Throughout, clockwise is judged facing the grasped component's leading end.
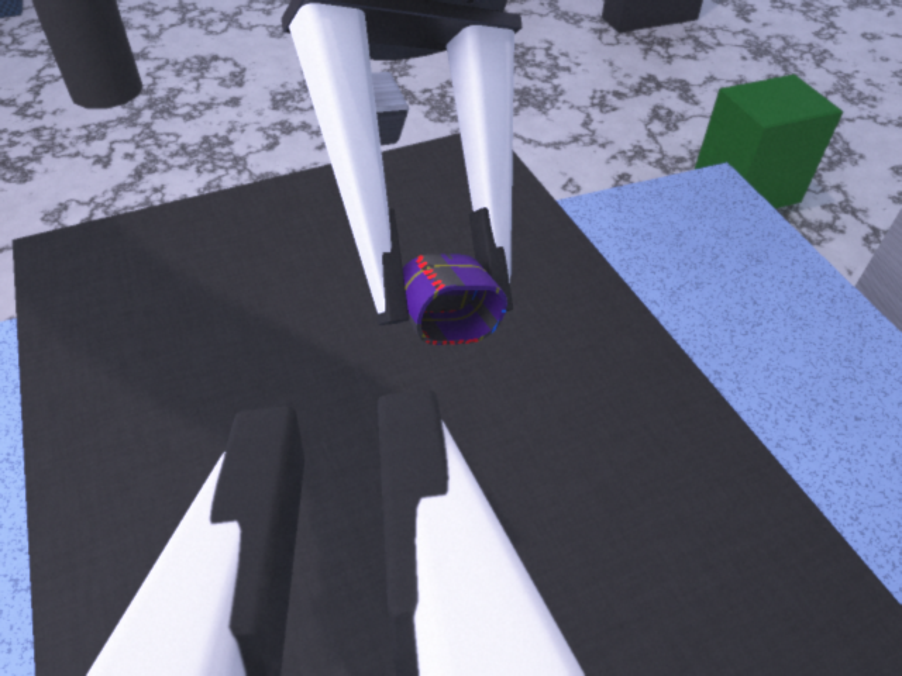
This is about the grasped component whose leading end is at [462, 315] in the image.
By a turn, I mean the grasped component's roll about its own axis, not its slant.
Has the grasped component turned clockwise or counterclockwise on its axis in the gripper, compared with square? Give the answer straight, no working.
clockwise
